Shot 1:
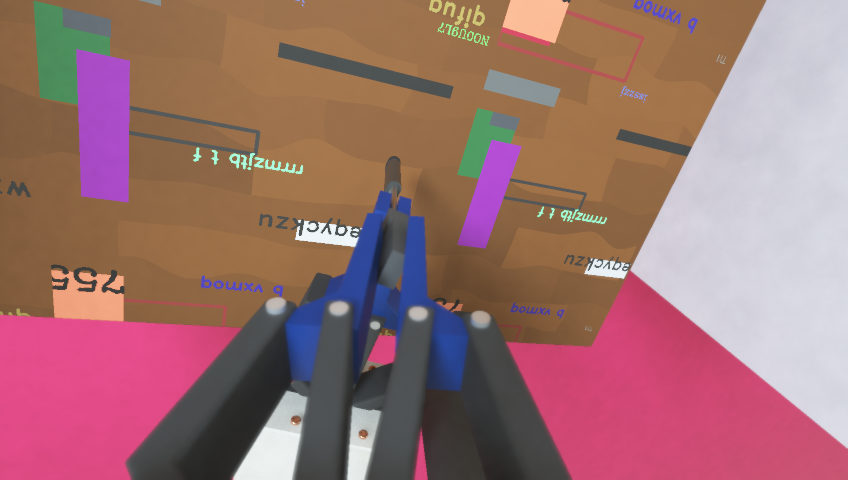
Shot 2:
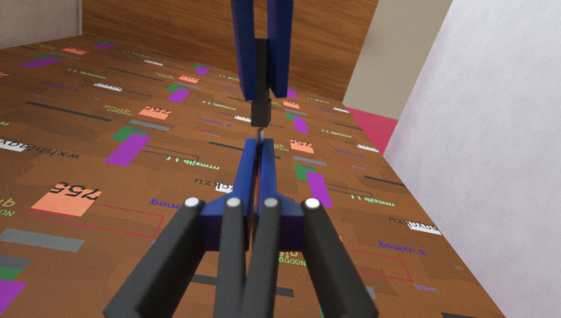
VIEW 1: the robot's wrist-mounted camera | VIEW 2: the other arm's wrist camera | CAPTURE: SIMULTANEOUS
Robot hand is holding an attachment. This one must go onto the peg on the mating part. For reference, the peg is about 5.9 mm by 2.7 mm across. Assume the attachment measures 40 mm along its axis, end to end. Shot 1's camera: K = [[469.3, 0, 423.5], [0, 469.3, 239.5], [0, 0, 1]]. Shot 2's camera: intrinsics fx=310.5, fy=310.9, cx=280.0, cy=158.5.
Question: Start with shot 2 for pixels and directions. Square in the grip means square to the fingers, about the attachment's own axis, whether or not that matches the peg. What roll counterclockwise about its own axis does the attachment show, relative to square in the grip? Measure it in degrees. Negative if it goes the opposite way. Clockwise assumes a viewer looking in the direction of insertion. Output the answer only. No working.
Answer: -21
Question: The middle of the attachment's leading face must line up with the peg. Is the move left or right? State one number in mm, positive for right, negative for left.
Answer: -0.3
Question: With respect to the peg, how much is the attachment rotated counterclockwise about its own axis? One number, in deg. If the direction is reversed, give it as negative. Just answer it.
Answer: 3
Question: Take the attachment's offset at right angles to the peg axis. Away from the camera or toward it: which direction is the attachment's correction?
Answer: Toward the camera.
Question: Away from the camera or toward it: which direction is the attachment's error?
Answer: Away from the camera.
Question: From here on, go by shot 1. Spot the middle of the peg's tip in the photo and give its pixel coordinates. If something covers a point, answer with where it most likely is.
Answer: [392, 225]
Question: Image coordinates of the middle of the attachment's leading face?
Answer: [393, 224]
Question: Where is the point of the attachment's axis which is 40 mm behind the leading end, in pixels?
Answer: [393, 269]
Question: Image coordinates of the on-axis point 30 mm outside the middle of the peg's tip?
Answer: [391, 256]
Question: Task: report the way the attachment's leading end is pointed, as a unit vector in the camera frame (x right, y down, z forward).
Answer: [-0.06, -0.38, 0.92]
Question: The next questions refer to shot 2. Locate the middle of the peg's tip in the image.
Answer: [260, 129]
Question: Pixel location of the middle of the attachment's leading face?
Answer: [261, 123]
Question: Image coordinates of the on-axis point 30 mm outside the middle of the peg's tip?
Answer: [261, 67]
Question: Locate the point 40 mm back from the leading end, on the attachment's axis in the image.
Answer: [262, 38]
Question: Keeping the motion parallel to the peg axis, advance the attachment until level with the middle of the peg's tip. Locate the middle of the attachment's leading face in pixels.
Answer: [261, 128]
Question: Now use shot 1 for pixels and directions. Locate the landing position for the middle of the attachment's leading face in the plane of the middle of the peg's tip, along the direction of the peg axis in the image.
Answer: [393, 222]
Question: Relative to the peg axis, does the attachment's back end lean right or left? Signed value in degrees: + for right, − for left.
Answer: 0
